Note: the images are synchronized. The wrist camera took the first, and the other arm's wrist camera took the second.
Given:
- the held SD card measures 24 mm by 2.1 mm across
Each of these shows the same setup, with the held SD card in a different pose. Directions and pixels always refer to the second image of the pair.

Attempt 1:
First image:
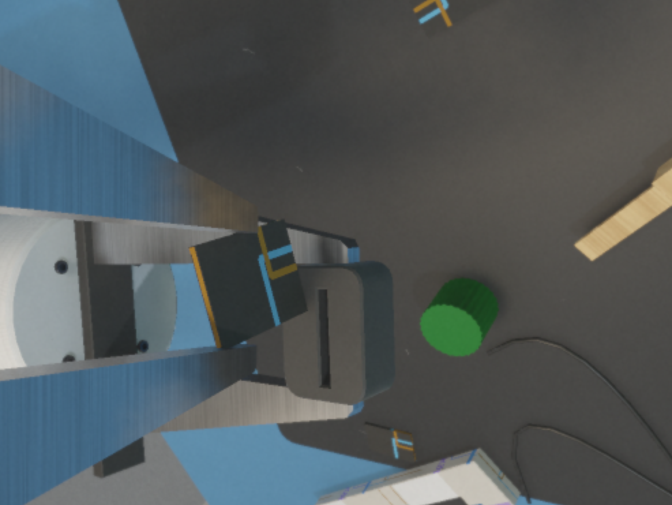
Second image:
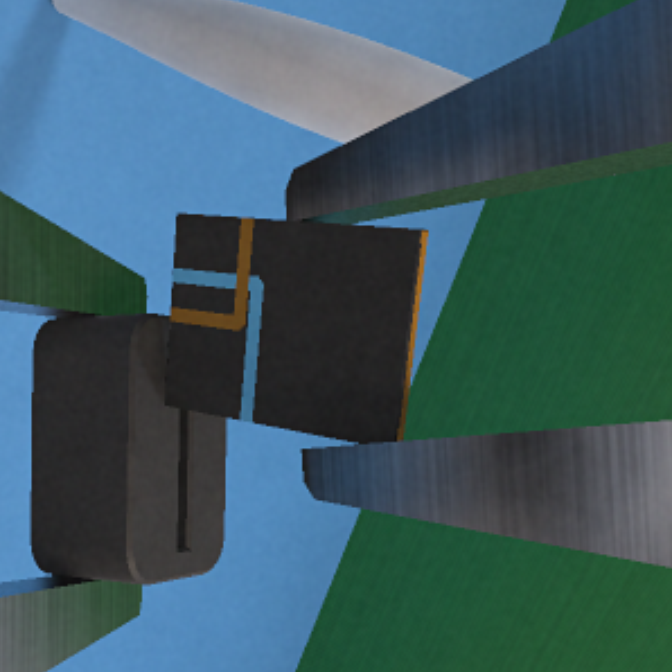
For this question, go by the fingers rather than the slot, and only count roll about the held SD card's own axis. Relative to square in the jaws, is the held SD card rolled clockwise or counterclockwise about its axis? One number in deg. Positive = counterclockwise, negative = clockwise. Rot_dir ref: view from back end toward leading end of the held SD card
7.7
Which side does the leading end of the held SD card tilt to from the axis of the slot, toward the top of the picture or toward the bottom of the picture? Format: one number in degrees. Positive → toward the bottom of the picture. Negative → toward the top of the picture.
-8.9
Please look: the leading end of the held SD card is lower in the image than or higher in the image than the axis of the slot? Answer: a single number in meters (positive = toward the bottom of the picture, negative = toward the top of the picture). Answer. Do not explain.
-0.0187
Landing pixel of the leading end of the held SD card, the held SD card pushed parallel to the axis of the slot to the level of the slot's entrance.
(161, 311)
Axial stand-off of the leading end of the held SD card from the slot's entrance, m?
0.0019 m

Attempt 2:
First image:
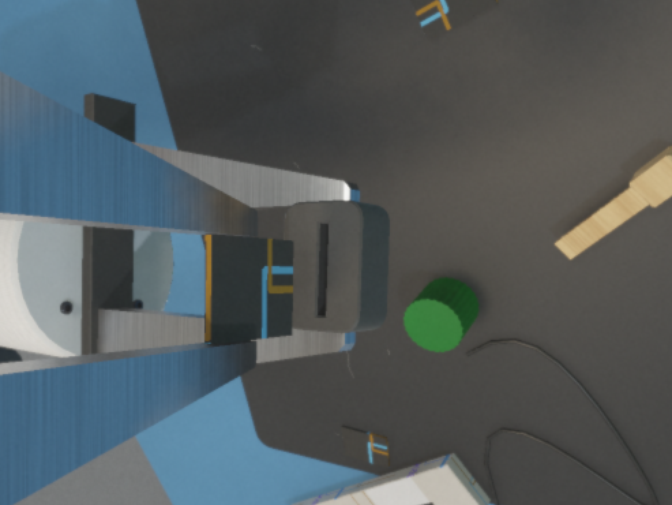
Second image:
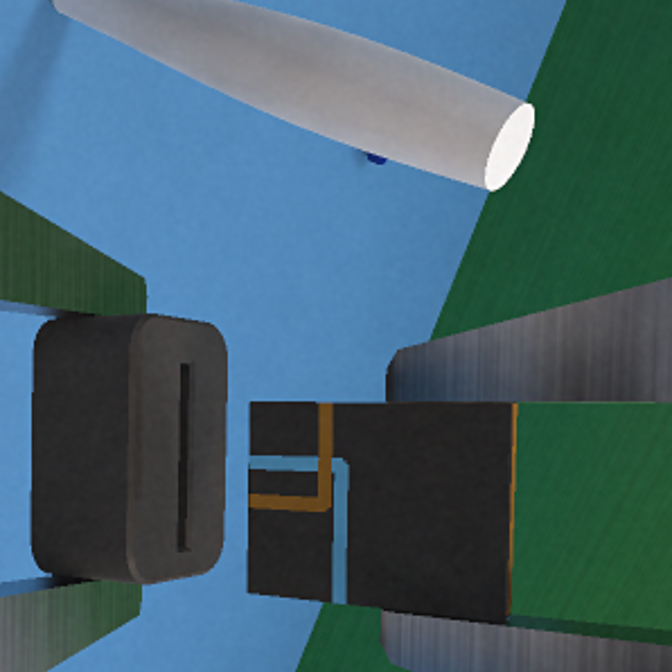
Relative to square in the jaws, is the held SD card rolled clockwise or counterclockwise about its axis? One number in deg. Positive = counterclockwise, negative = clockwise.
0.0
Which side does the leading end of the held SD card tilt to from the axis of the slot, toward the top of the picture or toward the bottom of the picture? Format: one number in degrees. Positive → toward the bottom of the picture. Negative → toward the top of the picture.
0.0
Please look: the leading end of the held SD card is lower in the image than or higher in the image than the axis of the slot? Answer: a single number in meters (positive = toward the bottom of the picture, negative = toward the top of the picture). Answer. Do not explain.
0.0050
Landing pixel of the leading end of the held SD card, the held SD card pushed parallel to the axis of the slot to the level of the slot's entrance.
(175, 493)
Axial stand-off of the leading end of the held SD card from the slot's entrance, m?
0.0112 m
